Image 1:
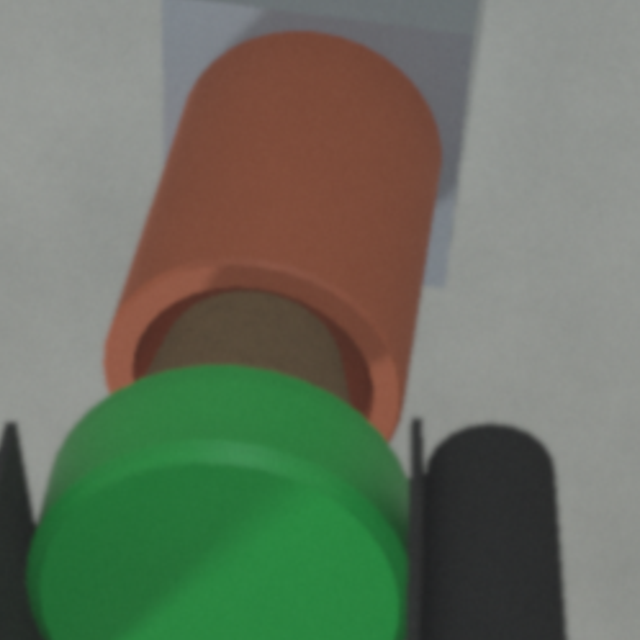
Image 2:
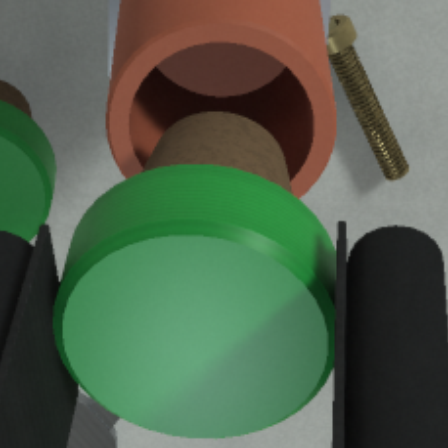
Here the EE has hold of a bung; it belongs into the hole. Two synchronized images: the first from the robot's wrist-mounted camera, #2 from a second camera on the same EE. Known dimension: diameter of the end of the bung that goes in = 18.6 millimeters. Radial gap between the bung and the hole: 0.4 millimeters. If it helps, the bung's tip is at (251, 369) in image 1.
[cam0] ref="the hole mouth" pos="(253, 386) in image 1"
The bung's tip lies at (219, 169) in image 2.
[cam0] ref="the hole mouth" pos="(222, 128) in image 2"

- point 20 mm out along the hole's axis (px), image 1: (210, 558)
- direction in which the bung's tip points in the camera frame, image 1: [0.00, -0.64, 0.77]
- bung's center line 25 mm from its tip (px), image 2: (198, 319)
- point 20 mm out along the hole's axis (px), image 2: (223, 226)
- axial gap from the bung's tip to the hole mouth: 2.4 mm
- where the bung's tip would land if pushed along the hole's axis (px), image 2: (219, 158)
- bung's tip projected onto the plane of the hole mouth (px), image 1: (256, 350)
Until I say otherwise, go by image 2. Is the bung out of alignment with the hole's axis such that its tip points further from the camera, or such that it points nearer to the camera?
nearer
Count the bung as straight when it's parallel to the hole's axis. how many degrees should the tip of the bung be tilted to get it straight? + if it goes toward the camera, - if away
-5°
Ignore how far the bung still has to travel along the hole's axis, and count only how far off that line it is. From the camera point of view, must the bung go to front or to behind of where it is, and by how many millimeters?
To front, 3.7 mm
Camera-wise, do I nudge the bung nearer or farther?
nearer
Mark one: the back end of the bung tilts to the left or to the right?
left
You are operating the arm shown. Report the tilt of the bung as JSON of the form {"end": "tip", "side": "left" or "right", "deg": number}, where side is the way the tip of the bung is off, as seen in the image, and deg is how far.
{"end": "tip", "side": "right", "deg": 5}
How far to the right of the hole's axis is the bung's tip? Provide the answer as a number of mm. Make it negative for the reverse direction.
-0.3
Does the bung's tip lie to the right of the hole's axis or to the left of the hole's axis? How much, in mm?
left, 0.3 mm
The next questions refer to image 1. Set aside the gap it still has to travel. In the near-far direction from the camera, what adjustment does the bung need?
Move it farther from the camera.
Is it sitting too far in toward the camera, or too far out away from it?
Too far in toward the camera
